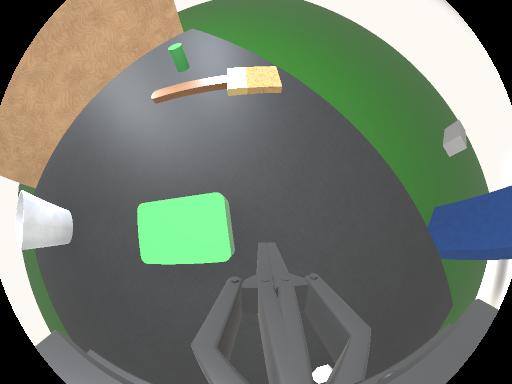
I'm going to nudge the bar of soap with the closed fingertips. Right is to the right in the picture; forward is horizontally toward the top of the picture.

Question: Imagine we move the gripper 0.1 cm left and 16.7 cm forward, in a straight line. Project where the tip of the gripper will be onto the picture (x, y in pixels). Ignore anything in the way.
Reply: [262, 96]

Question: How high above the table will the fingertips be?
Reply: 1.8 cm

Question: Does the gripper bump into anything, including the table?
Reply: No

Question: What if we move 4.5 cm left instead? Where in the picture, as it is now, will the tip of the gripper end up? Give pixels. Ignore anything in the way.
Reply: [215, 251]

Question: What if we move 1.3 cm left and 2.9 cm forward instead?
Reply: [251, 218]

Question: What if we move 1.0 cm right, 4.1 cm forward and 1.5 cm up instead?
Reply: [280, 202]

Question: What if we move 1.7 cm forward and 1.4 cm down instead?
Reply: [265, 232]

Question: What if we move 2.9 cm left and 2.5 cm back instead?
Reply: [232, 278]
